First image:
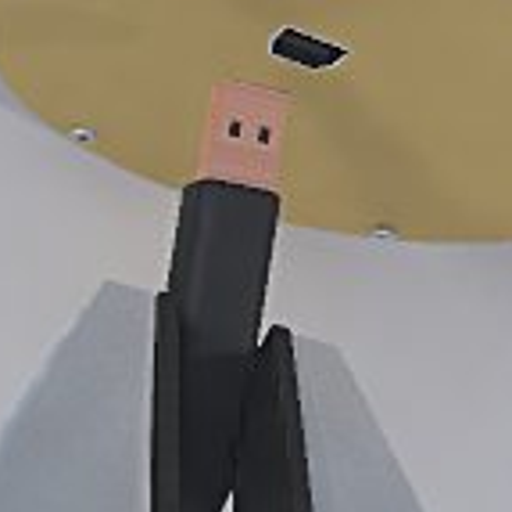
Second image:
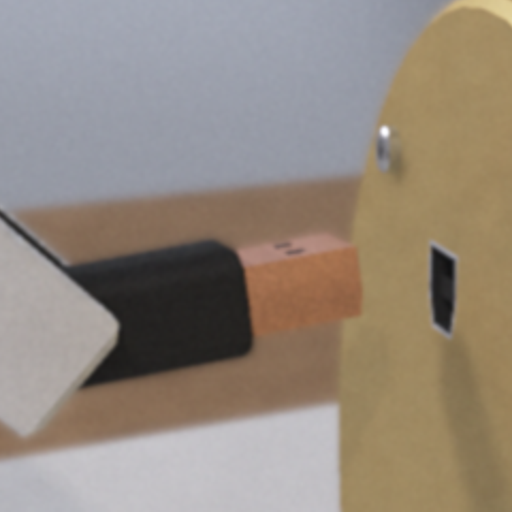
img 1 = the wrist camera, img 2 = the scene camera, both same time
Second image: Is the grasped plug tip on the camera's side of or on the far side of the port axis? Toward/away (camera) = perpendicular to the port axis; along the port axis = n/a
far side

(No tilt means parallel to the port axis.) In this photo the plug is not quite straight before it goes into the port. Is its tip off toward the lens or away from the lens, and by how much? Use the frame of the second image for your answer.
Away from the lens, 4.6°

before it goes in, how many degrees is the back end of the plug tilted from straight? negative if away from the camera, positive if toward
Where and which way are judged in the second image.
+4.6°
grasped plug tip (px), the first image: [247, 89]
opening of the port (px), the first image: [305, 50]
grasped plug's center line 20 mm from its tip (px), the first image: [220, 257]
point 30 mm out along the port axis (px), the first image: [256, 285]
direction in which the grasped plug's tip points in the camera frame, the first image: [0.16, -0.99, 0.03]
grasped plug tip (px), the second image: [347, 274]
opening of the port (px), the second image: [442, 290]
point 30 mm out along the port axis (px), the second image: [139, 290]
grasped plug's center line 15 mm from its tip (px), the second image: [205, 301]
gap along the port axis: 8 mm
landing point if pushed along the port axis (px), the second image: [424, 274]
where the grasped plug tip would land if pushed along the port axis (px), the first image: [259, 31]
